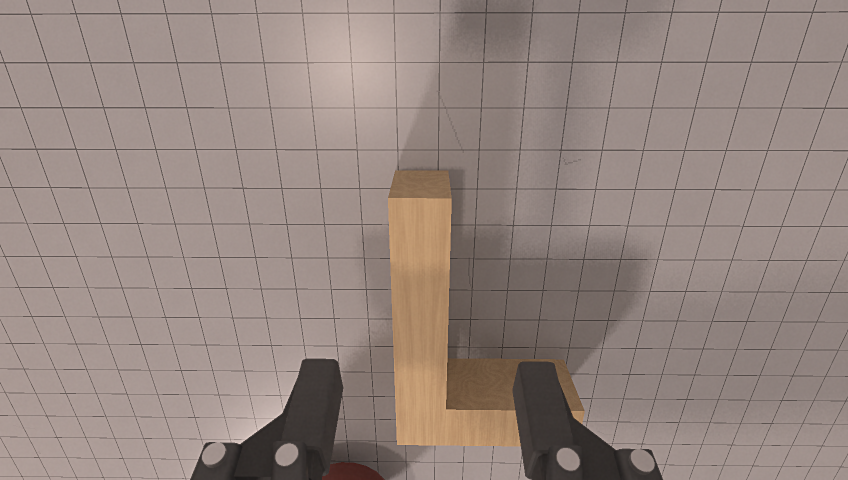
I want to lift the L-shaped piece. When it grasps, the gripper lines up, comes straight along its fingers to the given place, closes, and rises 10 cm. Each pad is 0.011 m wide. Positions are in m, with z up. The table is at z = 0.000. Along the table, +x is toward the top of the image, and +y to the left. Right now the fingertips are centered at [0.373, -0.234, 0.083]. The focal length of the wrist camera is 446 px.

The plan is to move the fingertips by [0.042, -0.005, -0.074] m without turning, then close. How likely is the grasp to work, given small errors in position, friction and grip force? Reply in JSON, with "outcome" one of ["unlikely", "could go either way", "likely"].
{"outcome": "could go either way"}
